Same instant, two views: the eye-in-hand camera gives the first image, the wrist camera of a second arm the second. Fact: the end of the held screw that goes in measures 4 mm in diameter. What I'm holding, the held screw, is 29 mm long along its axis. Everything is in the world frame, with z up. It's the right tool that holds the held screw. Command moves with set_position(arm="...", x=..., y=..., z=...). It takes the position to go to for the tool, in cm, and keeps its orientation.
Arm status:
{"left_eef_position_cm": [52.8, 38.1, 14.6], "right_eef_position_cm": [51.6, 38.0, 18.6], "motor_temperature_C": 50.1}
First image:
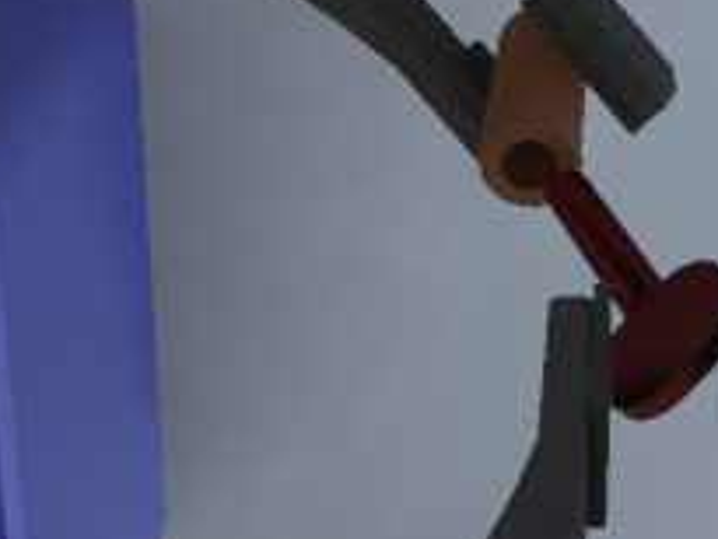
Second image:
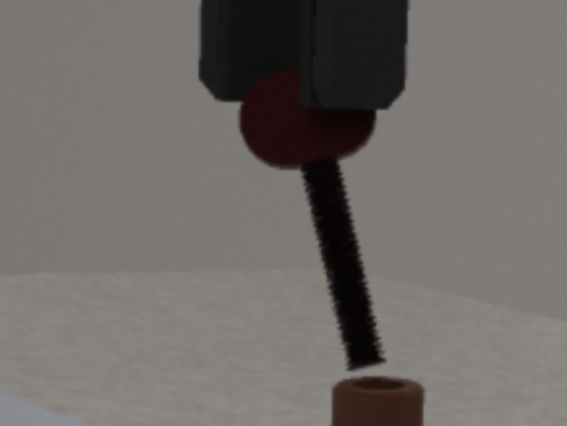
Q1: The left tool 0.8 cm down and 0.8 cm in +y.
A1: set_position(arm="left", x=52.8, y=38.9, z=13.8)

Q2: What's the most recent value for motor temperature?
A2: 50.1 C
